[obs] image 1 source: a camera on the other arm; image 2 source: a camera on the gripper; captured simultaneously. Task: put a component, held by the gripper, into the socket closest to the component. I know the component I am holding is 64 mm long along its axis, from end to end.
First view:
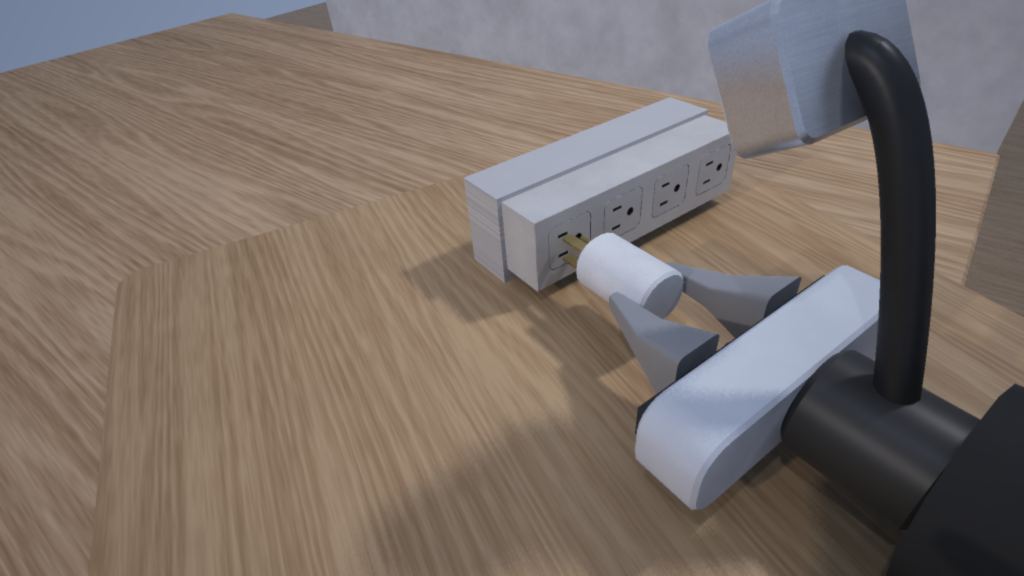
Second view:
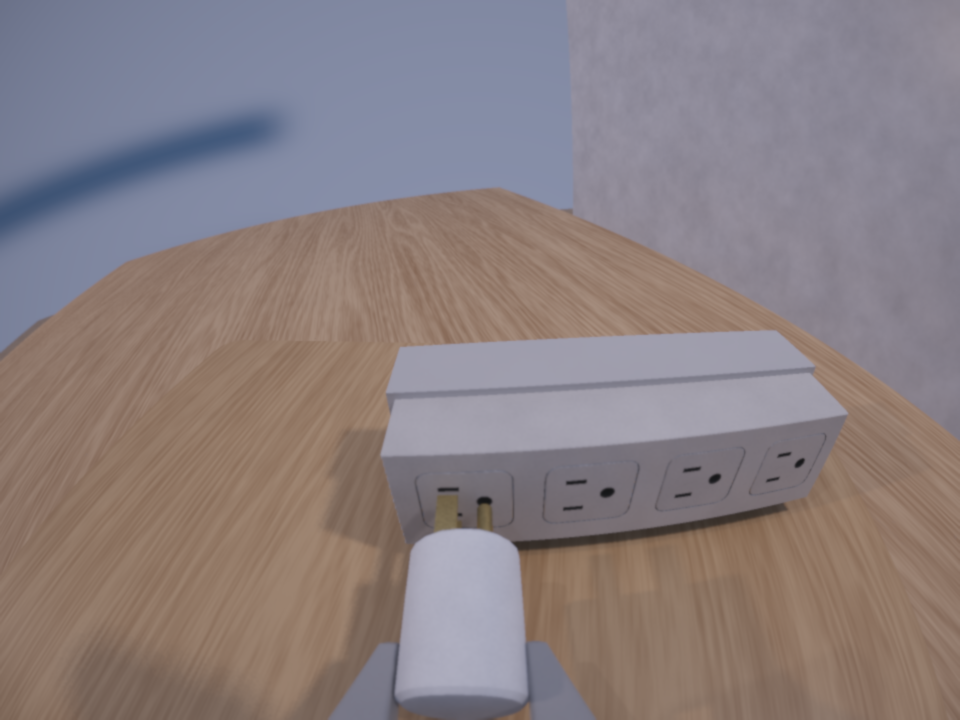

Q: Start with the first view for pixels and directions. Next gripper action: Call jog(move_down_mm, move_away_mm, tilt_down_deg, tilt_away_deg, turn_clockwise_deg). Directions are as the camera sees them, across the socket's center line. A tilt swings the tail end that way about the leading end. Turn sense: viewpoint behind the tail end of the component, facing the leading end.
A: jog(0.0, 0.0, 0, 0, 0)
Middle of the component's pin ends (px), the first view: [573, 243]
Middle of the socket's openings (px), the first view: [570, 241]
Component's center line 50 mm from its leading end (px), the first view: [641, 286]
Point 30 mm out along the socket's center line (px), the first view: [608, 265]
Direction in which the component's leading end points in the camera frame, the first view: [-0.60, -0.48, 0.65]
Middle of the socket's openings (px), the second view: [466, 502]
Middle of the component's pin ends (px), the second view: [465, 508]
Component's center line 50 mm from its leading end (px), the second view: [462, 656]
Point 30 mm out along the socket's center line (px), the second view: [464, 581]
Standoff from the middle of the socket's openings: 2.6 mm
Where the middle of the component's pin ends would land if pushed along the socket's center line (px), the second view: [466, 502]
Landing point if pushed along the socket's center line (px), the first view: [570, 241]
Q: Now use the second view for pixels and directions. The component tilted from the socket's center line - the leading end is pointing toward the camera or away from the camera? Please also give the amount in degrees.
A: 0.0°
